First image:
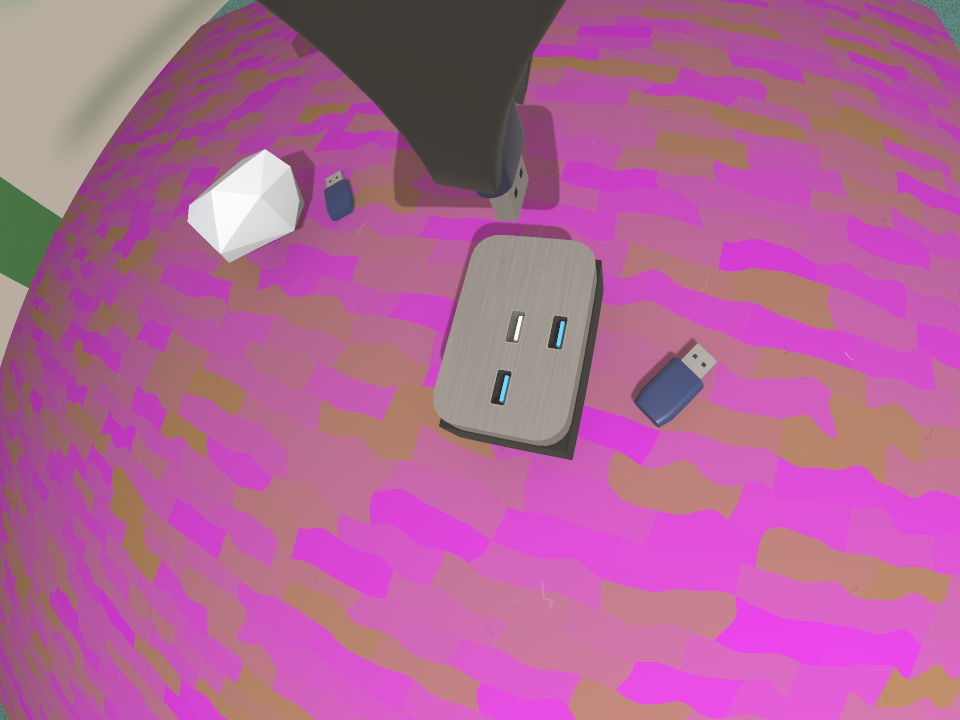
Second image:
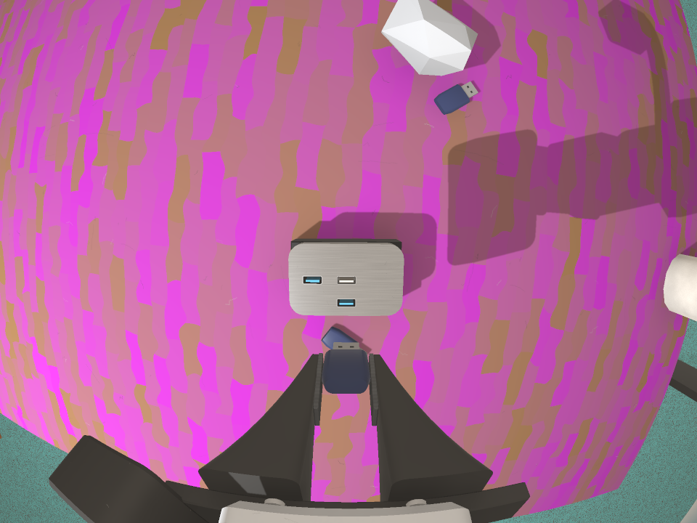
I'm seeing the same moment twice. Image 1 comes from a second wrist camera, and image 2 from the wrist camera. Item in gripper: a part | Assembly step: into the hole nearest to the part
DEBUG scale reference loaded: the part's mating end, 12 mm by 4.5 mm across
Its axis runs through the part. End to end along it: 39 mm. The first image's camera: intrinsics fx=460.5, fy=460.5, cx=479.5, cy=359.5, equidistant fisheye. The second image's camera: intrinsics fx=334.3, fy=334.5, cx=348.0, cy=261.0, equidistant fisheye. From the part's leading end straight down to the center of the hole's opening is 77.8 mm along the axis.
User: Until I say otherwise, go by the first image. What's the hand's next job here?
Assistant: It's lined up and straight, so guide it straight in.
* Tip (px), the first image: (513, 199)
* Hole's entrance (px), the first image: (557, 332)
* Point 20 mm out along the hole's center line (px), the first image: (550, 309)
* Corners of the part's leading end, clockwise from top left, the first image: (509, 177), (529, 178), (518, 222), (497, 221)
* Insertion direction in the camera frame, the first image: [0.27, 0.31, 0.91]
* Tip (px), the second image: (346, 346)
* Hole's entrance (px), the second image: (346, 302)
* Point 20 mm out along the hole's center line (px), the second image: (346, 311)
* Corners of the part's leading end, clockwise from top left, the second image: (333, 342), (358, 342), (358, 350), (333, 350)
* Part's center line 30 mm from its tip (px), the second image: (345, 375)
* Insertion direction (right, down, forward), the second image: [-0.01, -0.14, 0.99]
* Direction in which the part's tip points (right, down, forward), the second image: [0.00, -0.14, 0.99]
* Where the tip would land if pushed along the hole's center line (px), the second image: (346, 303)
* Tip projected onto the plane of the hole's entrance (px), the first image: (558, 332)
